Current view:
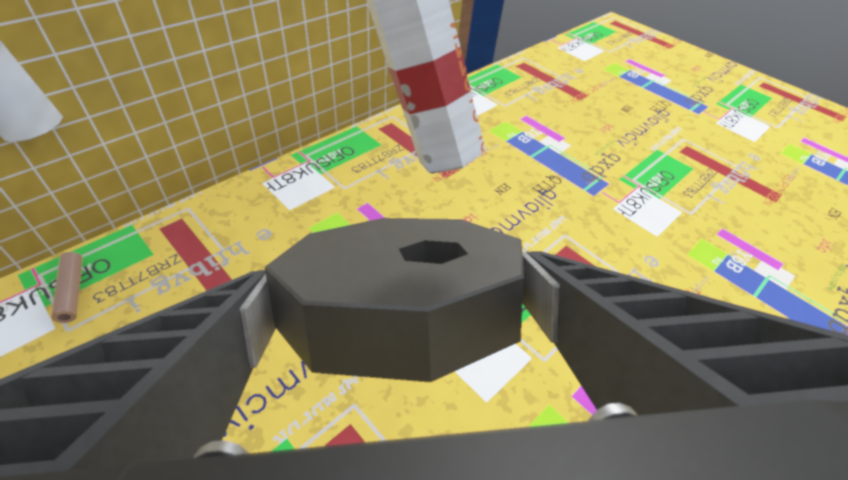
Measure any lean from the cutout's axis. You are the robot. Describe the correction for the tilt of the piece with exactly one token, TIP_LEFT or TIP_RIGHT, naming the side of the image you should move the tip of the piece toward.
TIP_LEFT

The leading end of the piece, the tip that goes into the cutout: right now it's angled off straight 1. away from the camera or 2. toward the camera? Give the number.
1

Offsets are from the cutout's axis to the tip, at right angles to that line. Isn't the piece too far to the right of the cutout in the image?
Yes

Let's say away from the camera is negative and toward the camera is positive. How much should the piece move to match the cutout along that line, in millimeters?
-2.5 mm

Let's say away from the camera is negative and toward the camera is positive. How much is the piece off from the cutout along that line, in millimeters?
+2.5 mm
